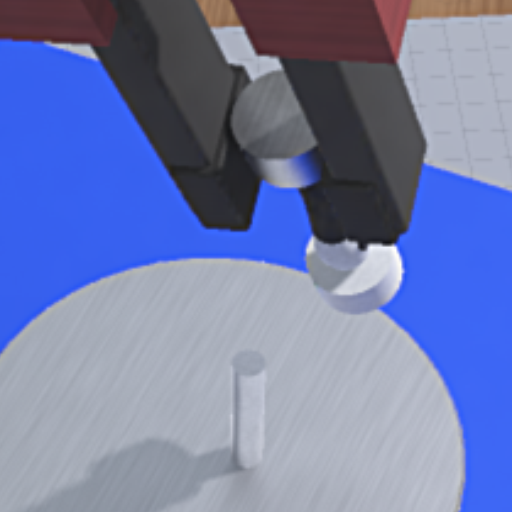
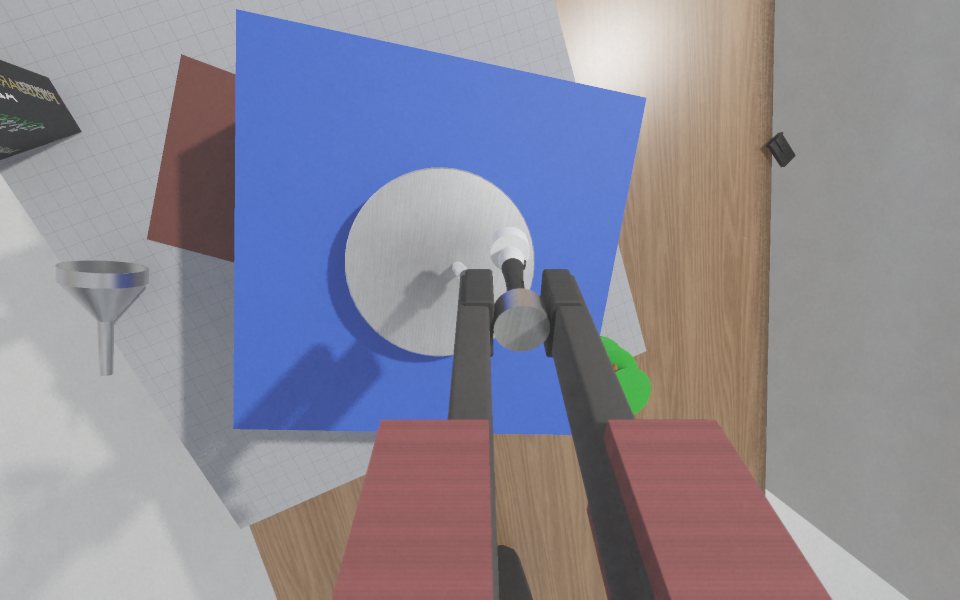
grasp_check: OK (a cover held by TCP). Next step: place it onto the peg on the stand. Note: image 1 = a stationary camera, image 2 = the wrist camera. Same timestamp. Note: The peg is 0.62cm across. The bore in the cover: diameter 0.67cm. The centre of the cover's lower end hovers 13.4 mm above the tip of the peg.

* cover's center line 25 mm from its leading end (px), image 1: (329, 213)
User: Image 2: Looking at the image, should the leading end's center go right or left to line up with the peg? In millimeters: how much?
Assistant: 16 mm left
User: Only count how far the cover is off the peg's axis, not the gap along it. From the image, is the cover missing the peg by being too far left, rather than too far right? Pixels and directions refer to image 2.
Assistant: No
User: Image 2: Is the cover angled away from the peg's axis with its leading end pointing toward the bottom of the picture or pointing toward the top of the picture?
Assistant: up
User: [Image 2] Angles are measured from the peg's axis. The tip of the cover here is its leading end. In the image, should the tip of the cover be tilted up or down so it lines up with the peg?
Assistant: down
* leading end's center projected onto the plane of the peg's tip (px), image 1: (354, 322)
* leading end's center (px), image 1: (359, 275)
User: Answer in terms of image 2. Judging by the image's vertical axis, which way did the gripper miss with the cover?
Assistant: Up
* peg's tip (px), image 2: (466, 276)
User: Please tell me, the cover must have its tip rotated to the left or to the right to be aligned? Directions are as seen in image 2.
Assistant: To the left.
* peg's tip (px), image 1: (248, 363)
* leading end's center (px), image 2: (508, 244)
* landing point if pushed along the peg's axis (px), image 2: (501, 241)
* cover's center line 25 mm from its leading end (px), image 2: (513, 272)
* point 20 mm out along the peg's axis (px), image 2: (473, 284)
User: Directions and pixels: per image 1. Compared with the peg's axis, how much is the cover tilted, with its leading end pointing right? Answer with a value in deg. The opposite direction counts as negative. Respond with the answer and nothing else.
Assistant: 14
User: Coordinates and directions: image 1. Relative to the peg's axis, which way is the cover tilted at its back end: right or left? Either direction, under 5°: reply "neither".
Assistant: left
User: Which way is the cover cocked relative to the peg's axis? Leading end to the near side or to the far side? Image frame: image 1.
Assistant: far side
